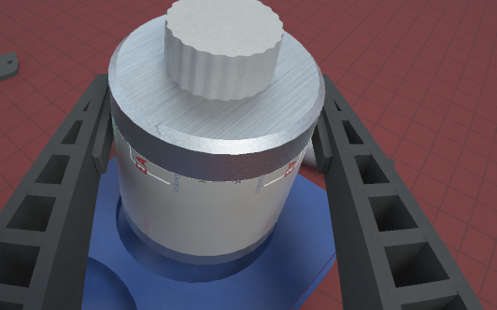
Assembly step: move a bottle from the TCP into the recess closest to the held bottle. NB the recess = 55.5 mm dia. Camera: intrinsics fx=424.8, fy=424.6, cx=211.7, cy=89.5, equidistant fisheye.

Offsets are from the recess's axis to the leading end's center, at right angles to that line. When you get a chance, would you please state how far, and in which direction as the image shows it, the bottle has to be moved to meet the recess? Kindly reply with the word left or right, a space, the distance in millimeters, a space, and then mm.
left 1.9 mm
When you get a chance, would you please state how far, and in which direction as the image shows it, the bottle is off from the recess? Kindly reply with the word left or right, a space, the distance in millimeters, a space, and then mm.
right 1.9 mm
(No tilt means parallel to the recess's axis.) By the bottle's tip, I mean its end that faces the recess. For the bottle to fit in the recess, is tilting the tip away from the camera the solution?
No
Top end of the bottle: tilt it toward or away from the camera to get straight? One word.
away
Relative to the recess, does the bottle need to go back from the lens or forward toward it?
Forward toward the lens, 1.7 mm.
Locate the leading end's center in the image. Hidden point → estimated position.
(201, 195)
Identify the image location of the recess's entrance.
(196, 209)
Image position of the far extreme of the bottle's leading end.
(199, 140)
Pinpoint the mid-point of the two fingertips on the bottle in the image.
(212, 83)
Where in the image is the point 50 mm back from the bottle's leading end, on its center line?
(216, 83)
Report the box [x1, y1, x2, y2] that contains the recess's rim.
[115, 149, 277, 282]
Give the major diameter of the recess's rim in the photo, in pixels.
161 px
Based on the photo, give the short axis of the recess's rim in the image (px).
133 px
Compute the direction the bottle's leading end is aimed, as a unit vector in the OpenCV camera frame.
[-0.10, 0.74, 0.67]
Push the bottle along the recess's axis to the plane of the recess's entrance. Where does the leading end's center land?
(201, 204)
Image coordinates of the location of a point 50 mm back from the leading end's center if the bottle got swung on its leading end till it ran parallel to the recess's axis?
(198, 78)
